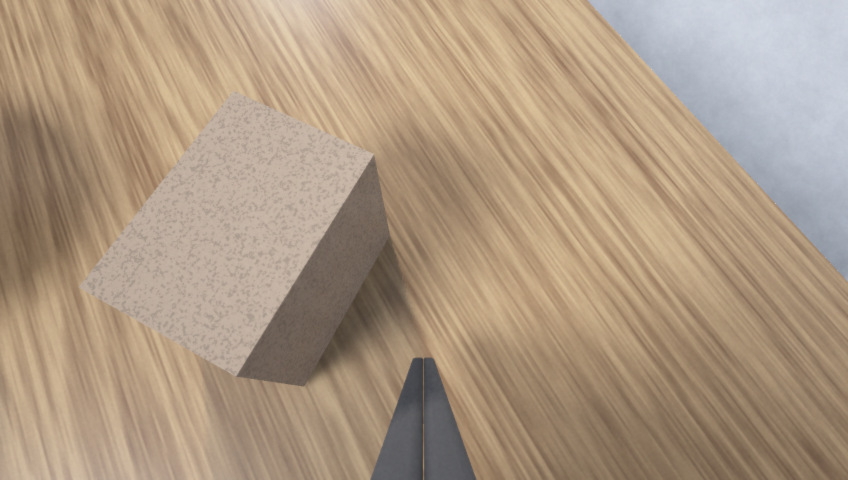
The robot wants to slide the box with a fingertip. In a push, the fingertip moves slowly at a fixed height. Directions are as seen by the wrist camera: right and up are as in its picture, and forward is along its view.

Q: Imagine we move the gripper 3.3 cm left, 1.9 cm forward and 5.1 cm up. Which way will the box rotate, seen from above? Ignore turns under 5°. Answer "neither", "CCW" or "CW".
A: CCW

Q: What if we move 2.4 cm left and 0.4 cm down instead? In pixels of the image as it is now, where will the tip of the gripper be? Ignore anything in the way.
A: (343, 379)

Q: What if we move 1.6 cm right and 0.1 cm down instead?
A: (475, 368)

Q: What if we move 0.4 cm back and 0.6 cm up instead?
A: (423, 348)
